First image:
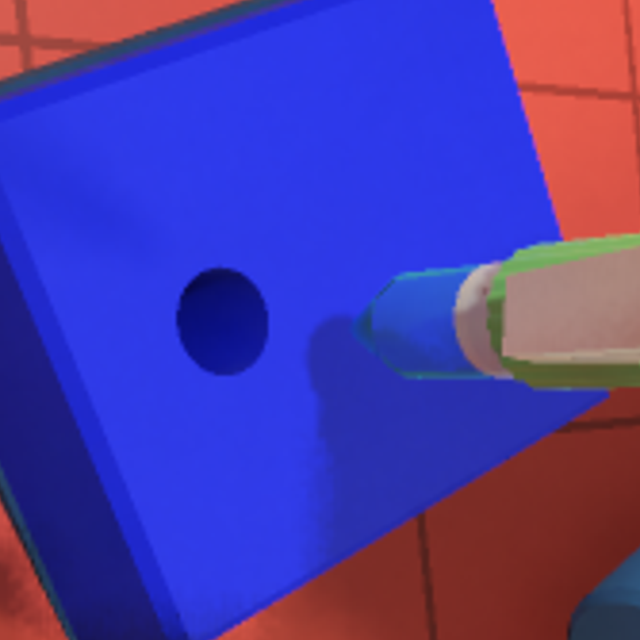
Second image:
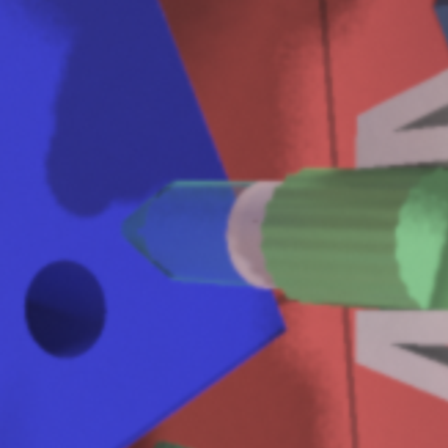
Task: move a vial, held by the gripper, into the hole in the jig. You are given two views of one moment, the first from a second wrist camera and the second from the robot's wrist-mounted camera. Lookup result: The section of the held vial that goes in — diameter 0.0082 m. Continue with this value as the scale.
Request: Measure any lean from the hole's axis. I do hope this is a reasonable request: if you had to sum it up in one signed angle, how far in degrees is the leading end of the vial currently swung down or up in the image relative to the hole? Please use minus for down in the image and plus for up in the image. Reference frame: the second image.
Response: +3°

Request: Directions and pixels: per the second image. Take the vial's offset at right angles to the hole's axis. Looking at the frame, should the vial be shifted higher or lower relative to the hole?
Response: Lower
